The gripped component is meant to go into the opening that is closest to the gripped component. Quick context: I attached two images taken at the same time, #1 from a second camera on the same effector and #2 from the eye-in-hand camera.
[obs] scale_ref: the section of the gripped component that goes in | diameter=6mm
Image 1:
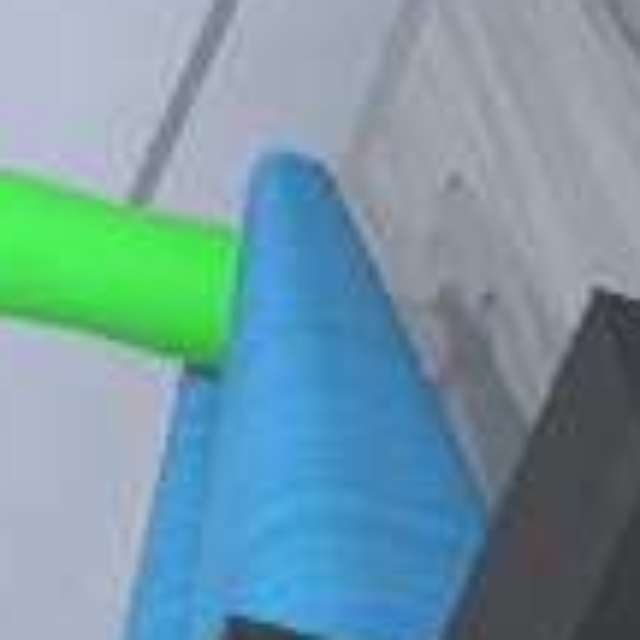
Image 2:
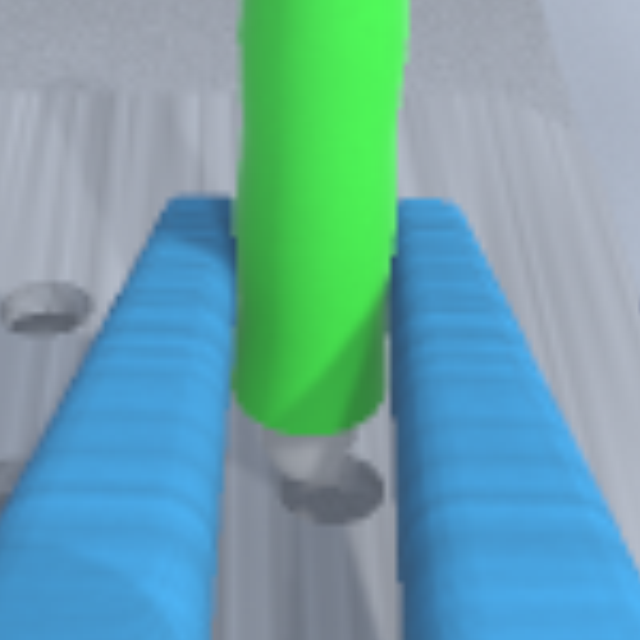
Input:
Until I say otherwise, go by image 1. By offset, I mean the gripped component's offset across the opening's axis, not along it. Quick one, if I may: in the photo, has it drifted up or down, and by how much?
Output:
Down, 1.7 mm
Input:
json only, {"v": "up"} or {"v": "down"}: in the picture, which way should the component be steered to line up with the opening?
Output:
{"v": "up"}
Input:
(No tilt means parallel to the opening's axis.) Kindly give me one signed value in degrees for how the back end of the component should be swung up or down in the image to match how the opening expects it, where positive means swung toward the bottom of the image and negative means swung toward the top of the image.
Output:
-2°
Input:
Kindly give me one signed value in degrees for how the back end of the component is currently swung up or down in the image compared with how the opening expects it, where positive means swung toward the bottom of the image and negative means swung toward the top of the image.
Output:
+2°
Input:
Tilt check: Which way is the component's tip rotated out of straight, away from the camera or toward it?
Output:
The tip is rotated 5° away from the camera.
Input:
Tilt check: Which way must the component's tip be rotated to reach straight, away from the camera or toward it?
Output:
The tip must be rotated 5° toward the camera.
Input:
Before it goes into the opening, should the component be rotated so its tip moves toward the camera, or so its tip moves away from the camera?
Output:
It should be rotated so its tip moves toward the camera.
